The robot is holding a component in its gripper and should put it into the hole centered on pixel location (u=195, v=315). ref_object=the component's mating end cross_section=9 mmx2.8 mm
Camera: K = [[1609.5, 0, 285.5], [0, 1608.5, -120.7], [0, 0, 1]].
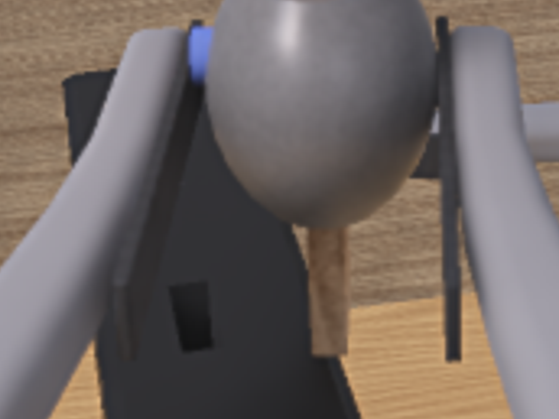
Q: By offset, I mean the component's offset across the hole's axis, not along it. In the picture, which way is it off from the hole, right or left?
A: right
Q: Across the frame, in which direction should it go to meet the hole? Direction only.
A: left
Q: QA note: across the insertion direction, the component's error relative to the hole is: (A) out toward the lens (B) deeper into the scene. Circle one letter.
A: A
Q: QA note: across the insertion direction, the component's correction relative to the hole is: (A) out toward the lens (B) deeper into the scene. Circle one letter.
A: B
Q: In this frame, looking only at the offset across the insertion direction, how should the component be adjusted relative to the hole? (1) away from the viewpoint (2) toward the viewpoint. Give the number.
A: 1
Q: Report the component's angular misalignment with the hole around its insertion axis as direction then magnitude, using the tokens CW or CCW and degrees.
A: CW 15.1
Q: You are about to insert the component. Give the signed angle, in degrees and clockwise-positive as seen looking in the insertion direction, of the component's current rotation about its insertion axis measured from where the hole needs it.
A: +15.1°
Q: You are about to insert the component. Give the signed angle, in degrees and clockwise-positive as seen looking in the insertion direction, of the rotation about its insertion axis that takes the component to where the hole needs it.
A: -15.1°
